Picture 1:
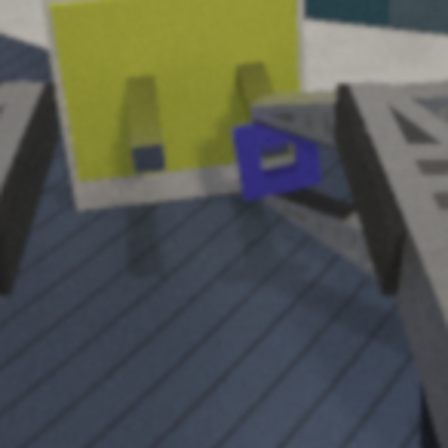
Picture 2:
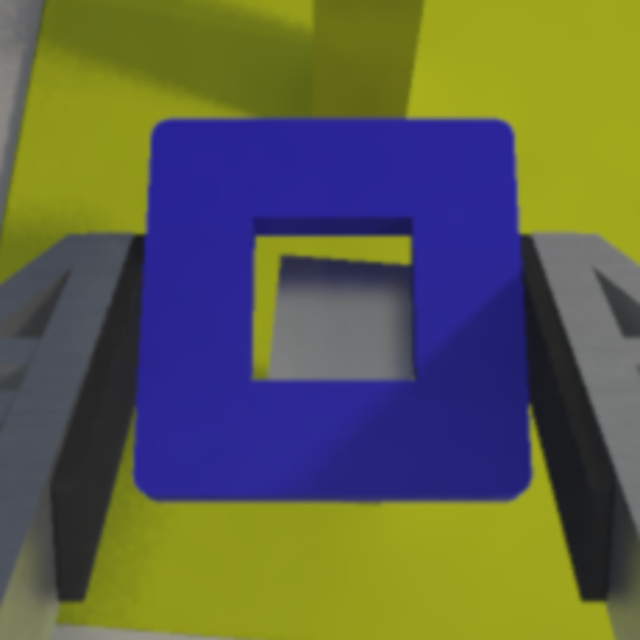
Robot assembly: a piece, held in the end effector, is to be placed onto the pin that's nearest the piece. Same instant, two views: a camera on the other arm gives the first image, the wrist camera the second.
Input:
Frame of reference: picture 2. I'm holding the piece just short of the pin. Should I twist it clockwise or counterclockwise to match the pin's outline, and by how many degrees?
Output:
Clockwise, 4 degrees.

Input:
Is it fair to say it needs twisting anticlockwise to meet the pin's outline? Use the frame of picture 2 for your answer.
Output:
No

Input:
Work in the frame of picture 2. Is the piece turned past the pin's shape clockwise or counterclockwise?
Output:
counterclockwise

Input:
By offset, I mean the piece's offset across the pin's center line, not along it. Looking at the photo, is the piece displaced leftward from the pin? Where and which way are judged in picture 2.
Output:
Yes

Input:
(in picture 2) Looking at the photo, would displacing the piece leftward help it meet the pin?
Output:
No

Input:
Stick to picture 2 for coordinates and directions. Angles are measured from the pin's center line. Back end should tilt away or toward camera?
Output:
away
